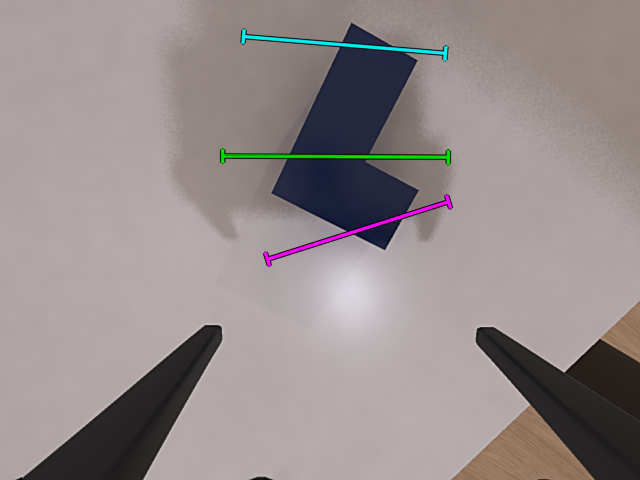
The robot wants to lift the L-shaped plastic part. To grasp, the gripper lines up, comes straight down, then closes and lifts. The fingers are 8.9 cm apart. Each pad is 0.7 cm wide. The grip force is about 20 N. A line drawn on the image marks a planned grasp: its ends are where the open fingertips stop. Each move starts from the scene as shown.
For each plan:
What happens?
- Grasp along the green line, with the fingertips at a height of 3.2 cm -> The fingers miss it, and close on air.
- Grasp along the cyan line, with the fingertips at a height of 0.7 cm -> It slips out as the fingers close.
